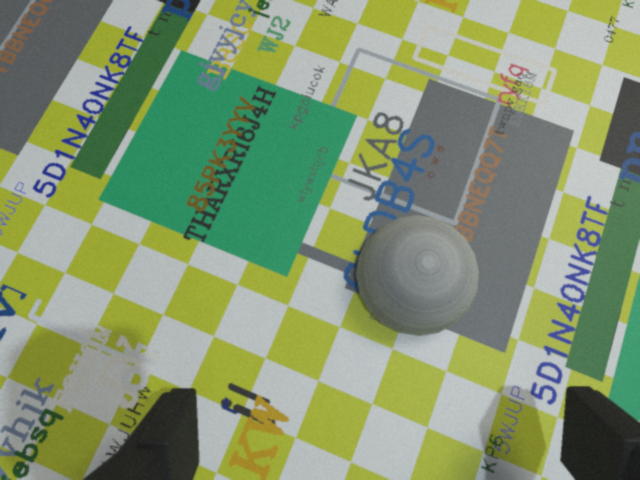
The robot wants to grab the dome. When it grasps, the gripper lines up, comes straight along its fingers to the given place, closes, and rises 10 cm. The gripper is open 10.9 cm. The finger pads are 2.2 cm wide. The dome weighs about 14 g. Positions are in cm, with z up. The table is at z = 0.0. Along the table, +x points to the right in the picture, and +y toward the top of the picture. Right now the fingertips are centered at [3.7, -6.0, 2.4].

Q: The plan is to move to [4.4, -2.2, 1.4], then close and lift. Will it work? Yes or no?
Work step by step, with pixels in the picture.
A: Open fingertips: [231, 304] and [554, 303]
Their height above the table: 1.4 cm
Way in: clear.
The fingers overlap it by 0.4 cm from their tips.
They meet a corner or a slope.
That's too steep for friction to hold.
Answer: No

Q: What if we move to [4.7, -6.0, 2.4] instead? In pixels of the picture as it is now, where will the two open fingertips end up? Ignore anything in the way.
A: [230, 426] and [594, 424]

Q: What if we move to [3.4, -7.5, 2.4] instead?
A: [184, 479] and [557, 477]
